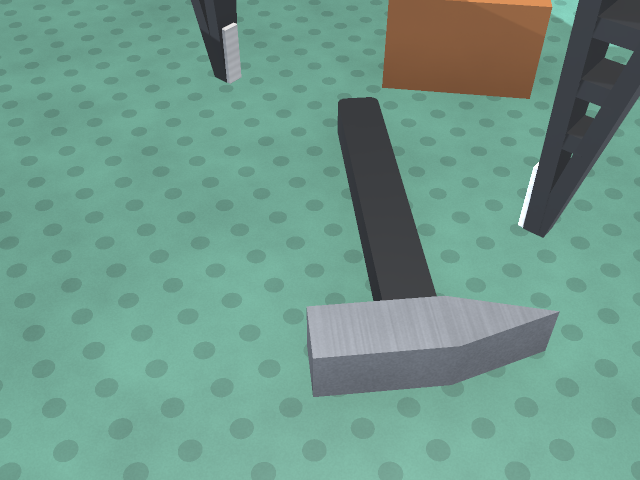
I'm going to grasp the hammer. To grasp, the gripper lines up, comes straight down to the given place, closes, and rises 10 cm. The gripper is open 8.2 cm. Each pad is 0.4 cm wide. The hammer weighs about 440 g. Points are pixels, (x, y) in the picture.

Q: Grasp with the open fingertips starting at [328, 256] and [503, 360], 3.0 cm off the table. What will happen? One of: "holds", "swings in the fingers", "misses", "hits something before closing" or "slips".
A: misses
